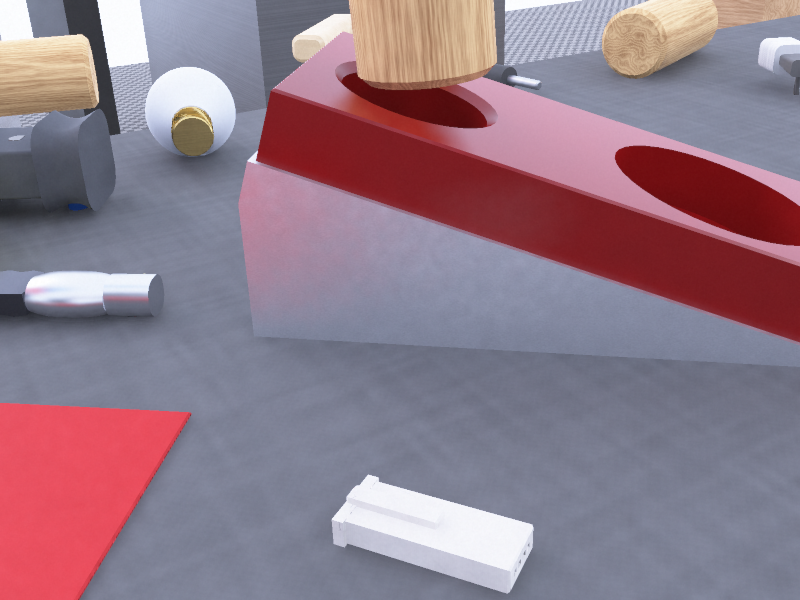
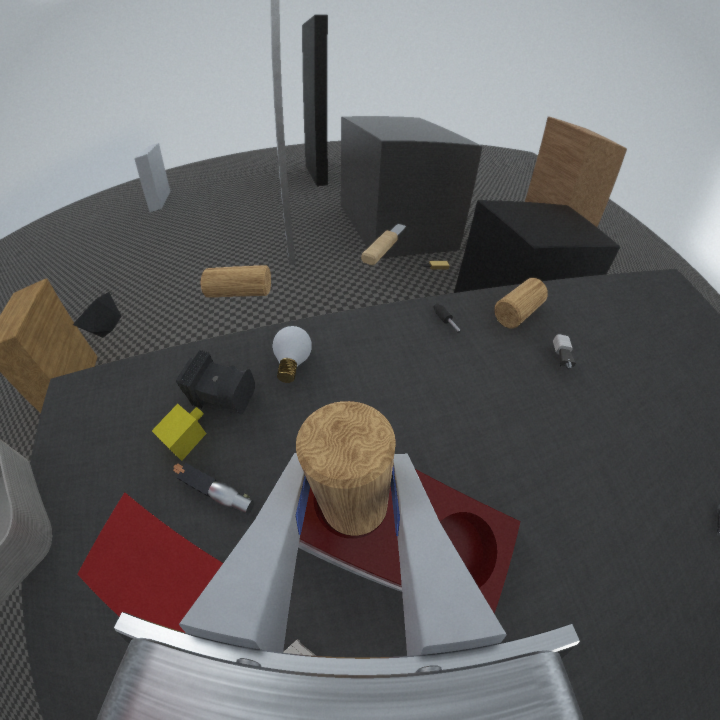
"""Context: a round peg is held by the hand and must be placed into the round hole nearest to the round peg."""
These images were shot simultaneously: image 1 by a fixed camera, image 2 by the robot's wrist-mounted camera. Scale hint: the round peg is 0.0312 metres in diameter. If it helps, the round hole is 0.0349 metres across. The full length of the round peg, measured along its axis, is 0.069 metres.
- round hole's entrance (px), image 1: x=417, y=92
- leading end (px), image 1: x=427, y=75
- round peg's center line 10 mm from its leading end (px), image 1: x=423, y=30
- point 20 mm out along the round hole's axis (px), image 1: x=442, y=6
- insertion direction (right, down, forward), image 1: [-0.27, 0.84, 0.48]
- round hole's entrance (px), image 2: x=351, y=501
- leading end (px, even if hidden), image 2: x=354, y=505
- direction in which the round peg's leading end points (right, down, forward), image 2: [0.03, 0.68, 0.74]
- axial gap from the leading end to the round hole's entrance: 5 mm
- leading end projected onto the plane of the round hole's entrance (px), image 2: x=351, y=507
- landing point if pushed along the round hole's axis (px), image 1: x=421, y=97
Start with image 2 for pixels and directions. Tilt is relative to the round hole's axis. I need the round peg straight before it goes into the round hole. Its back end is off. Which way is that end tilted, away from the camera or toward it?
Toward the camera.
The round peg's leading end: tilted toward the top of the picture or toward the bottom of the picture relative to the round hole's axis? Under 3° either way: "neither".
down
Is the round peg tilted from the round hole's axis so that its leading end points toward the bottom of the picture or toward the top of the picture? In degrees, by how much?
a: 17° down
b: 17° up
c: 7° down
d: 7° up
a
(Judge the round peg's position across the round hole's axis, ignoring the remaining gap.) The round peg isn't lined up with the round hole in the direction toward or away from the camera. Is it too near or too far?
Too near
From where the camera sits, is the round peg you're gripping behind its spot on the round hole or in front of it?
In front
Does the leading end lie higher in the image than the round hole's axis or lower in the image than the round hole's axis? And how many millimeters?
3 mm lower
